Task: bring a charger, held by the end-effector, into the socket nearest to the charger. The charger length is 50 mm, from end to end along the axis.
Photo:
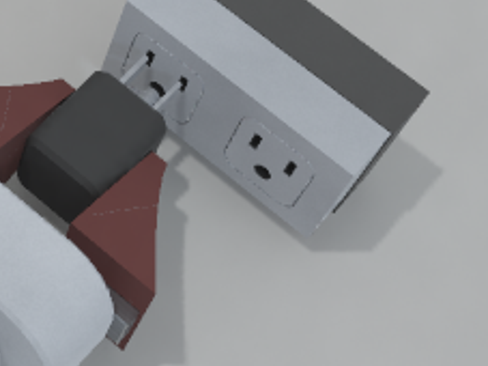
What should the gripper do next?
It's lined up and straight, so slide it straight in.
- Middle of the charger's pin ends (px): (157, 82)
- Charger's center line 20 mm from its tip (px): (117, 123)
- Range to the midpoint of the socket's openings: 47.4 cm
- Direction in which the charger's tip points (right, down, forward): [0.67, -0.61, 0.41]
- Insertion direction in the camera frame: [0.67, -0.61, 0.41]
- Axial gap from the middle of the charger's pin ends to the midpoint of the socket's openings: 1.8 mm
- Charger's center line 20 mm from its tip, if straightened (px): (117, 123)
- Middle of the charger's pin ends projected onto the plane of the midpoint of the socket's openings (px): (161, 79)
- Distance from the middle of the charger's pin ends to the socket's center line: 0.2 mm
